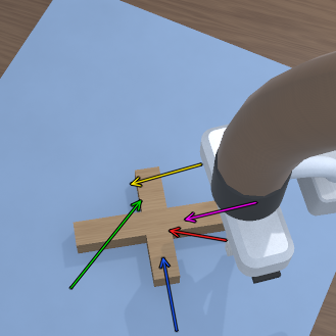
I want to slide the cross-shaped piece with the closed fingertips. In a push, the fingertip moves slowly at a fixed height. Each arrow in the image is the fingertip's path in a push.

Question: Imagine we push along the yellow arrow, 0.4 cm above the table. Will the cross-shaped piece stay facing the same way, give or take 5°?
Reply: No
